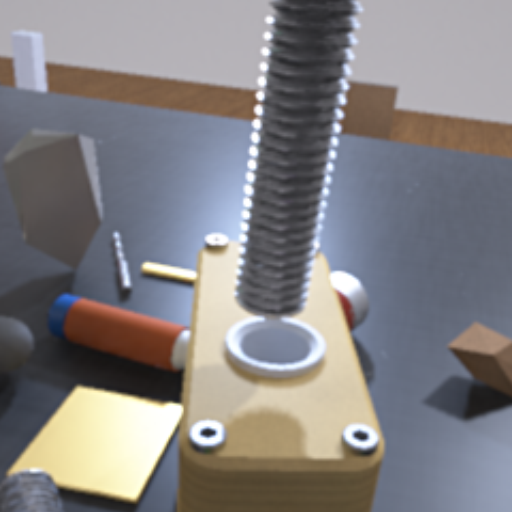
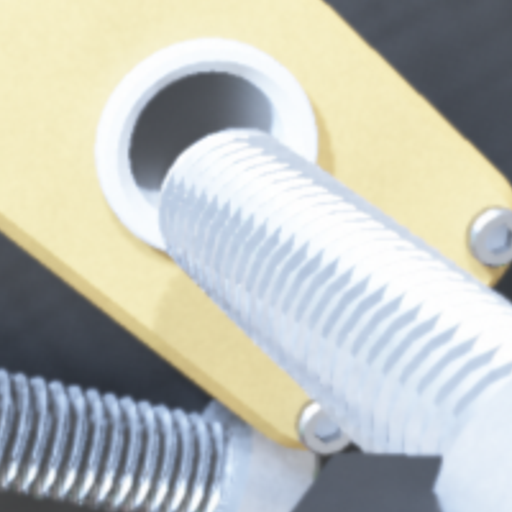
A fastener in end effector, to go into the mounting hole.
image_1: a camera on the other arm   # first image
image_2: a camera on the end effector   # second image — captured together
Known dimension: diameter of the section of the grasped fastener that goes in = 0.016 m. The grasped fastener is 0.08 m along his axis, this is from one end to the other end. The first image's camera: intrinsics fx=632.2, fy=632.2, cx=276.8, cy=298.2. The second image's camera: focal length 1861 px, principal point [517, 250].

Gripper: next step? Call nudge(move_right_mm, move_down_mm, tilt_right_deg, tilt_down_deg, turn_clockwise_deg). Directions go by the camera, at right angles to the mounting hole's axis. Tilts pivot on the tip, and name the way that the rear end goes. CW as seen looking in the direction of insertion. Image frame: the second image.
nudge(1.0, -2.1, -4, 0, 0)
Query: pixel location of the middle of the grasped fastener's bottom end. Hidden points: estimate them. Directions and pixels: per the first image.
[270, 300]
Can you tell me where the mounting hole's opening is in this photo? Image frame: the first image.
[275, 340]
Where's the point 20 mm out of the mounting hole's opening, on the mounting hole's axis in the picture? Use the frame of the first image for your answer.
[283, 260]
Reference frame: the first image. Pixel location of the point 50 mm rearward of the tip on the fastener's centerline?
[307, 60]
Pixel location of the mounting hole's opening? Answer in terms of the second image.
[212, 153]
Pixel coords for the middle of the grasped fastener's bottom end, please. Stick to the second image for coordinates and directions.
[232, 205]
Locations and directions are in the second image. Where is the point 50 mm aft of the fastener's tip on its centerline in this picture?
[466, 401]
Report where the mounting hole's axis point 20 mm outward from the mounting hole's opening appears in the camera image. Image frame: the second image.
[269, 212]
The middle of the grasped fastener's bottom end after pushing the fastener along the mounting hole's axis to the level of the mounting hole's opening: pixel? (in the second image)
[203, 174]
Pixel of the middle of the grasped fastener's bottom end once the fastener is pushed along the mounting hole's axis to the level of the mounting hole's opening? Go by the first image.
[266, 342]
